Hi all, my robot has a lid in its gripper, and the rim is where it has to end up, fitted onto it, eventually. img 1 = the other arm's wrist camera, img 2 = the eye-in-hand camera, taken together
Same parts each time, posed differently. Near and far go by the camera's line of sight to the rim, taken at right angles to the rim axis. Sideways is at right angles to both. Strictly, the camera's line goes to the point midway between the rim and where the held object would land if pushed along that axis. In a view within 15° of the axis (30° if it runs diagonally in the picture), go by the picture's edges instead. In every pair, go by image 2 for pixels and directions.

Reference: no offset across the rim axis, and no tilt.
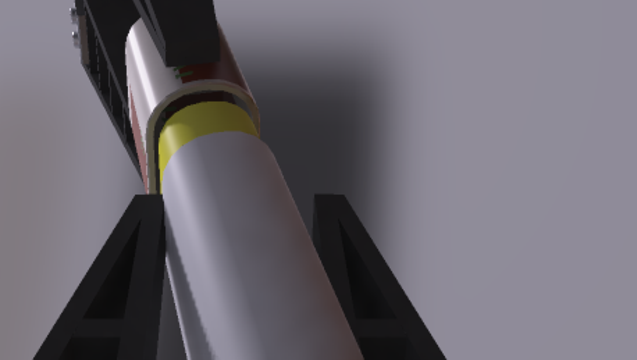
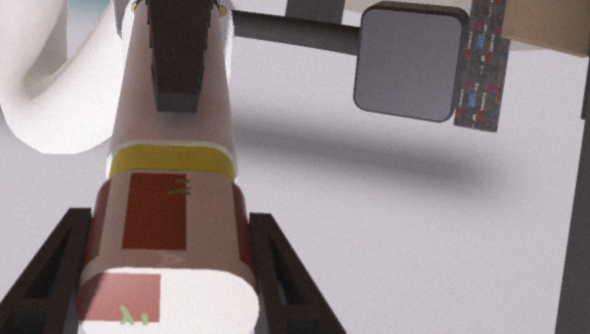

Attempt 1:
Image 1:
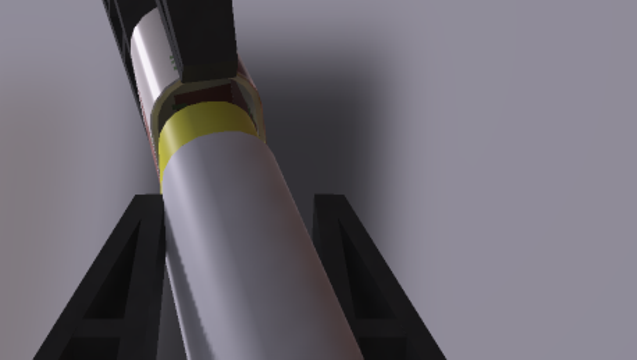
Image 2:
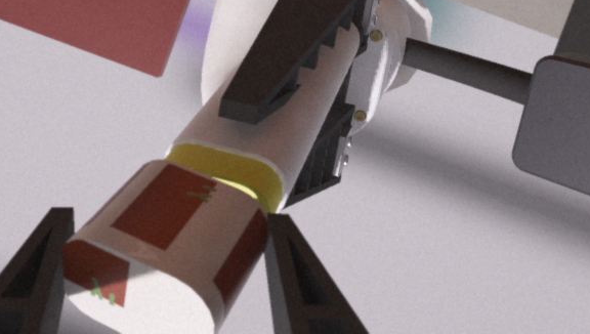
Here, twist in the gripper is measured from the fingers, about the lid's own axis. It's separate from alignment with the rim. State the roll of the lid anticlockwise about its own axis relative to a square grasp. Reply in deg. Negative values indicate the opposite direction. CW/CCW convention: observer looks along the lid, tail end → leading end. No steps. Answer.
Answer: -6.5

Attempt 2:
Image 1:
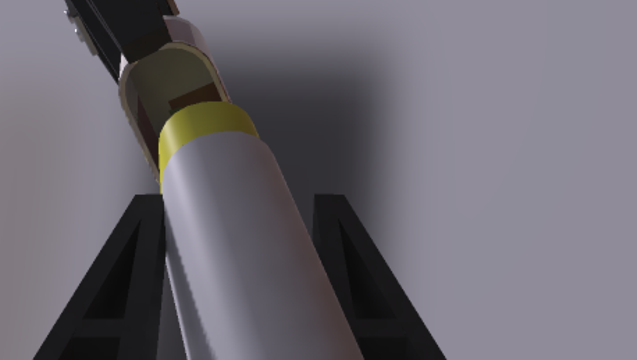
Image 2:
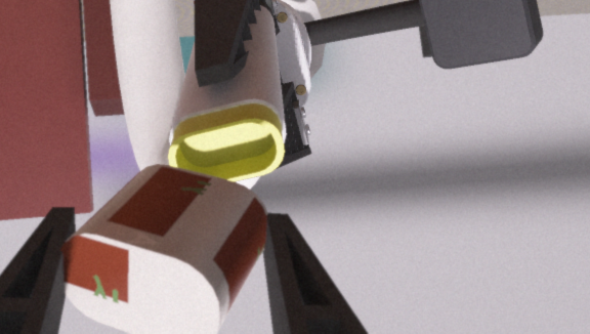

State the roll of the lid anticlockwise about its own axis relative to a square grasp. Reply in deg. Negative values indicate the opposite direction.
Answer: -0.3

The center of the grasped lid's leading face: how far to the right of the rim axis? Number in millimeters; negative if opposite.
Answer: -4.9

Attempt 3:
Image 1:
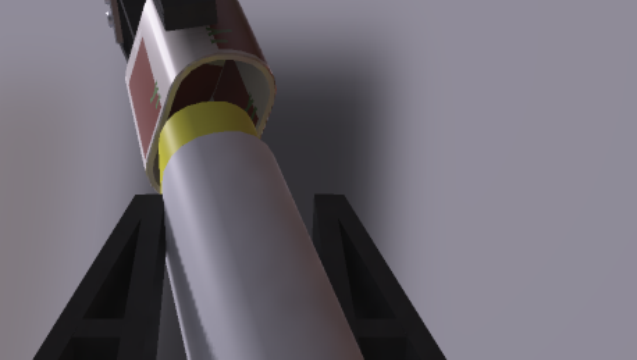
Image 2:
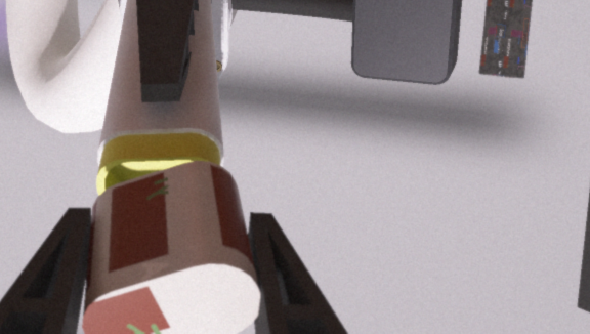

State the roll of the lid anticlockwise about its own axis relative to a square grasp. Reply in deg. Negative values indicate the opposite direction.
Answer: +21.1

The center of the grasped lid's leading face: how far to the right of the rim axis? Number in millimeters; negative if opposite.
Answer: +1.6

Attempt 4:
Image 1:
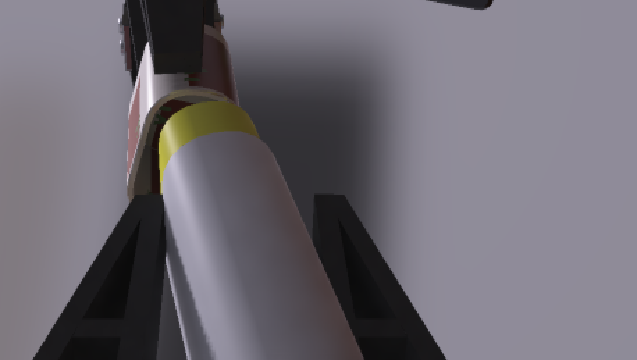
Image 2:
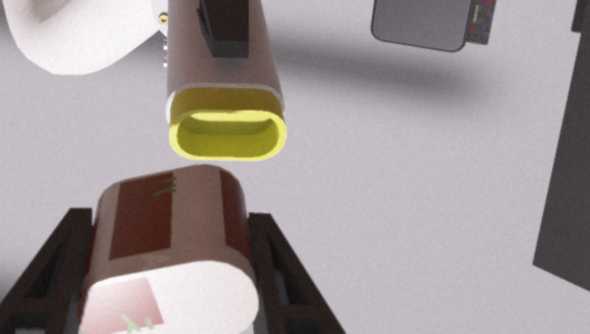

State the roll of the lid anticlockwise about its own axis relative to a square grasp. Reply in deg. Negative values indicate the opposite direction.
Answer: +16.2

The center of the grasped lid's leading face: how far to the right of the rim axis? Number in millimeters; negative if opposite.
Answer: -14.2
